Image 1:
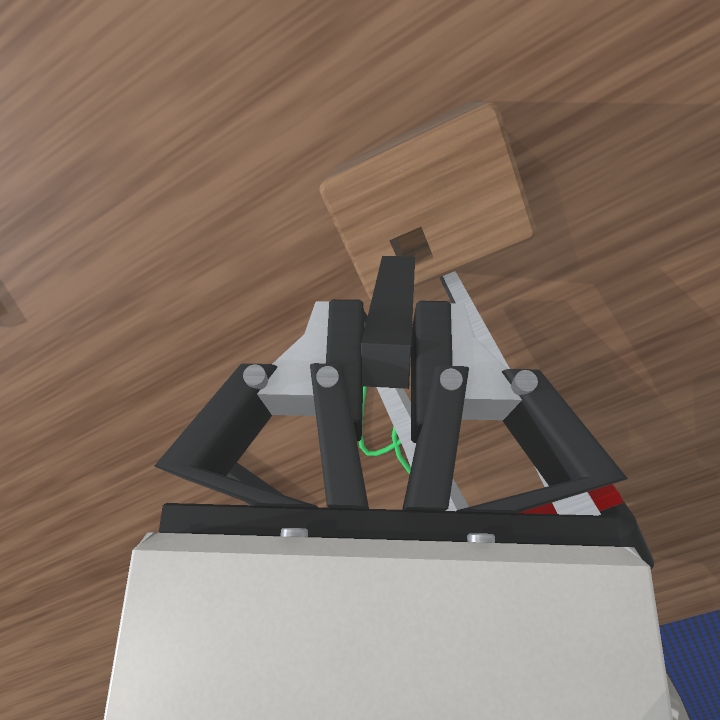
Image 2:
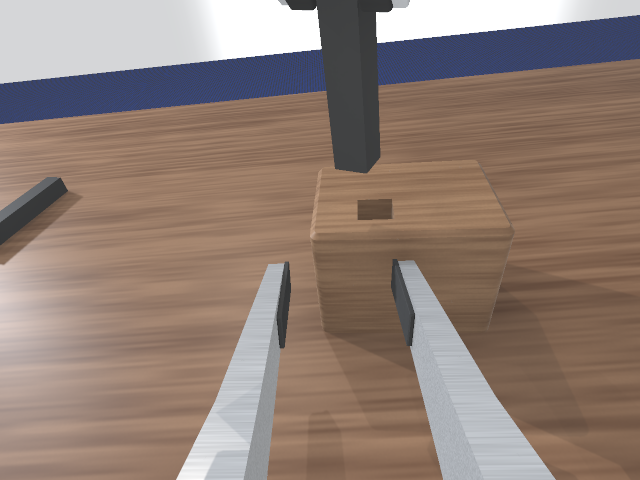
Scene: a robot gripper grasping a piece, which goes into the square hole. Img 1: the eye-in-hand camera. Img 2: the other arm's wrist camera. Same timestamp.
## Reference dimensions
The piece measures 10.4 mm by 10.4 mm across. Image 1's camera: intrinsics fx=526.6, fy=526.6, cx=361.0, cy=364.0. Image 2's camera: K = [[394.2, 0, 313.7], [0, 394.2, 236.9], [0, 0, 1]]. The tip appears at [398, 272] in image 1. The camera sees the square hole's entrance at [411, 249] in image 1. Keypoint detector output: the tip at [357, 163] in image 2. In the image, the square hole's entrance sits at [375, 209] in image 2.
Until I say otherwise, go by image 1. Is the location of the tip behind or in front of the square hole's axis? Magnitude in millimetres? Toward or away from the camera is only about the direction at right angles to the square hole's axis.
behind, 3 mm

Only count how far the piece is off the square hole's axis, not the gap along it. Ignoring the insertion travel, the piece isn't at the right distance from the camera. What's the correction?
Bring it closer to the camera.

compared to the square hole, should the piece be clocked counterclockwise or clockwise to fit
counterclockwise

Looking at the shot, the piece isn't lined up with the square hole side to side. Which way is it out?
Left
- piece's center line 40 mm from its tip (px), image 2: [347, 15]
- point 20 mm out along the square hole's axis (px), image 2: [375, 154]
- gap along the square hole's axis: 18 mm

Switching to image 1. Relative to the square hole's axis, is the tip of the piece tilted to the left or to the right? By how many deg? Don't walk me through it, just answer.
right, 1.9 deg

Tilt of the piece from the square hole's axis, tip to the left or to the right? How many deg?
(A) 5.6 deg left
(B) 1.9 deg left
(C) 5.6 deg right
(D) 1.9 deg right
D
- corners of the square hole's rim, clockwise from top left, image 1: [389, 240], [421, 226], [433, 257], [402, 270]
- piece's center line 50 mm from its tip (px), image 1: [389, 337]
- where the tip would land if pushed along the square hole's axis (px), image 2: [359, 211]
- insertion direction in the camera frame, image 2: [0.10, 0.78, 0.62]

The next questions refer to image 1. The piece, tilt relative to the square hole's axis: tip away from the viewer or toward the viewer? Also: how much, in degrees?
toward, 0.7 deg
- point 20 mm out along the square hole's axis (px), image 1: [412, 265]
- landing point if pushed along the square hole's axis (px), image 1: [398, 257]
